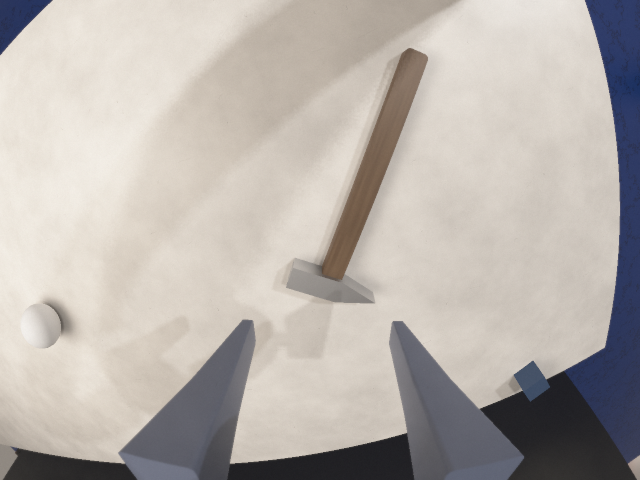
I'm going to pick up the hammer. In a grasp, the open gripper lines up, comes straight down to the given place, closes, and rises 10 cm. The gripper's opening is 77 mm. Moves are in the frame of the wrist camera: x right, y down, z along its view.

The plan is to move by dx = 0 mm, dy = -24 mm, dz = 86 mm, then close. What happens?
The fingers miss it, and close on air.

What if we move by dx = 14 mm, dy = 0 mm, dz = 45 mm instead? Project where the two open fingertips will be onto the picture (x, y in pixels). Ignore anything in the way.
[286, 314] and [396, 314]

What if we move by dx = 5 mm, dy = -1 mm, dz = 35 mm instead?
[271, 315] and [386, 316]

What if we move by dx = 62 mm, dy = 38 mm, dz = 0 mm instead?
[362, 390] and [481, 381]

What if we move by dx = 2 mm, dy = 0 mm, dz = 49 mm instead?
[271, 312] and [379, 313]
